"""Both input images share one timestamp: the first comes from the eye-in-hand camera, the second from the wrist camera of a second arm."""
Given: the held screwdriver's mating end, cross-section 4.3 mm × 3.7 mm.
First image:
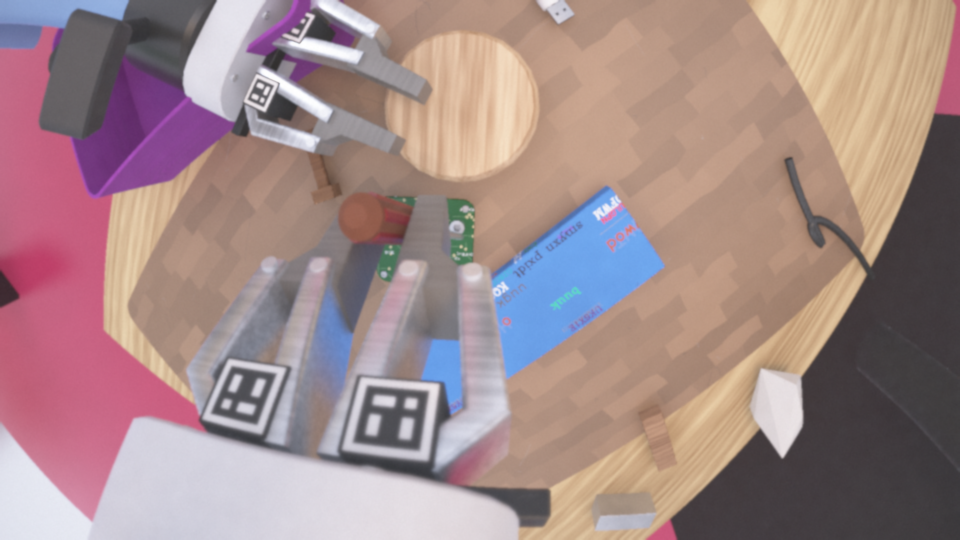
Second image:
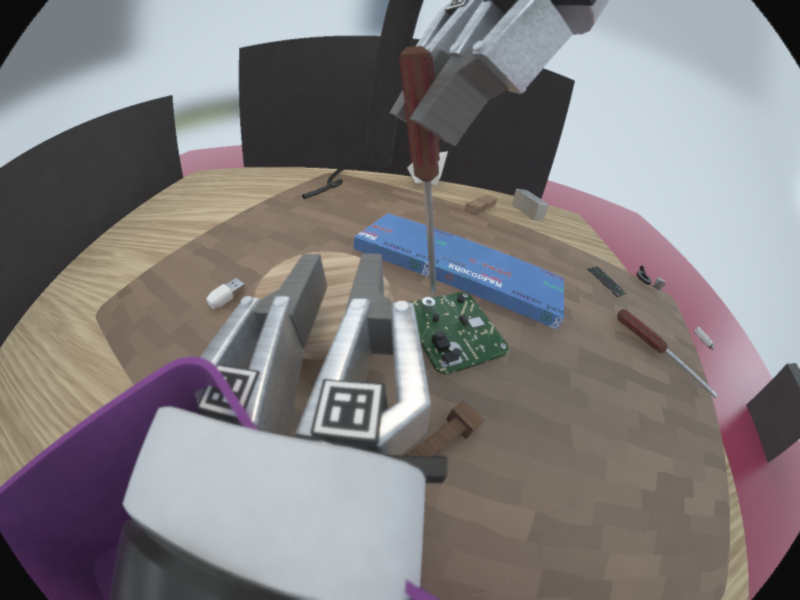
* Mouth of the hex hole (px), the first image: [456, 228]
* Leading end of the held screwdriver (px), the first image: [460, 236]
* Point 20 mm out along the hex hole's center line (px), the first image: [452, 235]
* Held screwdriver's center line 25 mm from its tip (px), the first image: [452, 235]
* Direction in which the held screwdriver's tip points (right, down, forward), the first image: [0.12, -0.03, 0.99]
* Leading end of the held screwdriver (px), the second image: [433, 291]
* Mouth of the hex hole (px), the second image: [428, 301]
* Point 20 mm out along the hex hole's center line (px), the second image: [434, 278]
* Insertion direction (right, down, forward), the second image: [-0.11, 0.74, 0.66]
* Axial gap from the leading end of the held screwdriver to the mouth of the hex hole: 5.5 mm
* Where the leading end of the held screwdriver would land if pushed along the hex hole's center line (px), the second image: [431, 297]
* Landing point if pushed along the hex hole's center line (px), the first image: [461, 234]
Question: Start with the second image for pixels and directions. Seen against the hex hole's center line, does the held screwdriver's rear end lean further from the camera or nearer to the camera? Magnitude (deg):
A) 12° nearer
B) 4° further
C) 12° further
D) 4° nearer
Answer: A
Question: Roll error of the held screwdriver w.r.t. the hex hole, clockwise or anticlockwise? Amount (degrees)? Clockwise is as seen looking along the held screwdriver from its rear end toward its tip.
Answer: Can't tell exactly from this view: somewhere between 20° clockwise and 15° anticlockwise. I'd look again from closer, or from another side.
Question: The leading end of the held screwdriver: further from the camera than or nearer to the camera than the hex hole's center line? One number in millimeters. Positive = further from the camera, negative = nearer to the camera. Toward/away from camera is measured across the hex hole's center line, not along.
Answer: 4.8
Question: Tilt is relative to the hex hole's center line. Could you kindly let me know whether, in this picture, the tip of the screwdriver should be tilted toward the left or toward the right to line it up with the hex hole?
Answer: The tip should be tilted toward the left.
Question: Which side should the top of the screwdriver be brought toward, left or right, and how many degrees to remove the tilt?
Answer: Right, 10°
